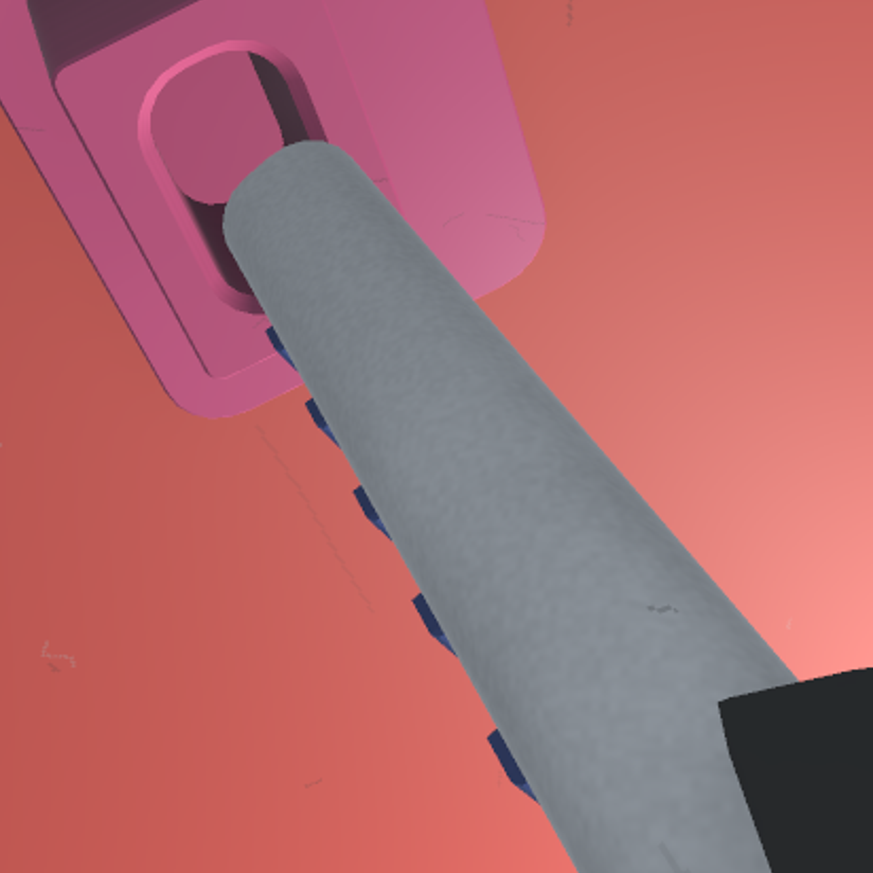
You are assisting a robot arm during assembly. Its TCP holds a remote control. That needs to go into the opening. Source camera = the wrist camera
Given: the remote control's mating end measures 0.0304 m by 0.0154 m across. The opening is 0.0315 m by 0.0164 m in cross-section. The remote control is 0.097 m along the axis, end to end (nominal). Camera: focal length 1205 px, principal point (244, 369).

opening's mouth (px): (254, 186)
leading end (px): (341, 262)
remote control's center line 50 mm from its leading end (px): (568, 580)
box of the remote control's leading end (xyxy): [223, 140, 449, 368]
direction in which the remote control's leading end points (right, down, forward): [-0.26, -0.53, 0.80]
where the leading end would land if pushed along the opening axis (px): (298, 197)
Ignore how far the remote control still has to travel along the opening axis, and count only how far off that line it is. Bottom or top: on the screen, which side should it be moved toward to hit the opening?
top
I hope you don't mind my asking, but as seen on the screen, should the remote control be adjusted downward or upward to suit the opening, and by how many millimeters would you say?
Upward, 1.9 mm
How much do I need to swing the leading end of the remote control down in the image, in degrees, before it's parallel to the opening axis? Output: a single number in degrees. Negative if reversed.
+1
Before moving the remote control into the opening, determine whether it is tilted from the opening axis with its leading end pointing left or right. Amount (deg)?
left, 2°
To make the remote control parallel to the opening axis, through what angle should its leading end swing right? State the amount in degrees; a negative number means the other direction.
+2
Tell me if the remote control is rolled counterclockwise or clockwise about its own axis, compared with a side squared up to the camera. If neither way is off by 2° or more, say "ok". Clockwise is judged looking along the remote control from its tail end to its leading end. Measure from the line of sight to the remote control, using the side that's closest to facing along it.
counterclockwise
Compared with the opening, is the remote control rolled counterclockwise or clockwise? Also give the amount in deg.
counterclockwise, 16°
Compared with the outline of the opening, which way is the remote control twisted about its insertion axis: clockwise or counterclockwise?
It's twisted counterclockwise.
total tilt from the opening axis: 2°
